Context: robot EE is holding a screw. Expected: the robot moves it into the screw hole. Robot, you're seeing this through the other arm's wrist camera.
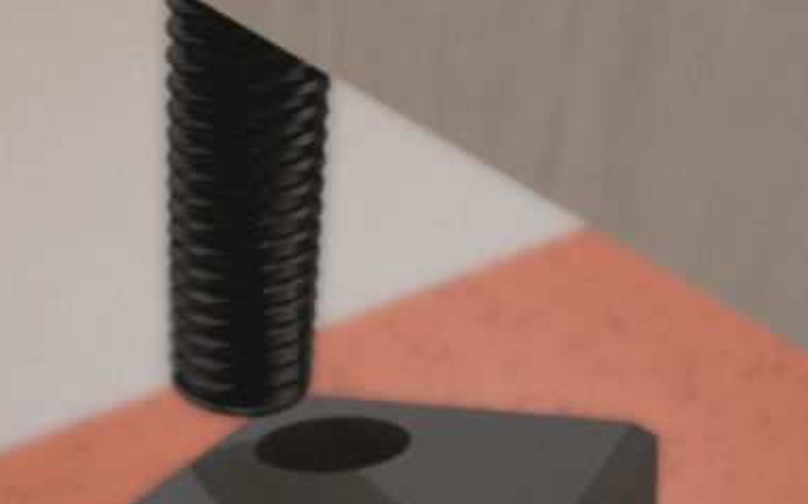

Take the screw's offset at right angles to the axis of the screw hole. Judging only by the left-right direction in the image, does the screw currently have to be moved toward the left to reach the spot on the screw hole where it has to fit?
No
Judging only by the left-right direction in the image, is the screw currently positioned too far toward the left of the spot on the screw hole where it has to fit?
Yes
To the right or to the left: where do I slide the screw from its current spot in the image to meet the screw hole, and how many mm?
To the right, 7.0 mm
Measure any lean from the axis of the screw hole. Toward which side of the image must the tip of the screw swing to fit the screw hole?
Right
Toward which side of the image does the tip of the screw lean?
Left
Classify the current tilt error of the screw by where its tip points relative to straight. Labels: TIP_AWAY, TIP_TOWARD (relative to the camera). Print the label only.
TIP_AWAY
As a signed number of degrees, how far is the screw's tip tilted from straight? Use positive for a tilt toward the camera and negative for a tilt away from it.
-16°
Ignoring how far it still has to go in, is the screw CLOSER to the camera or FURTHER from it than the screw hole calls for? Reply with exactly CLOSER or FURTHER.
FURTHER
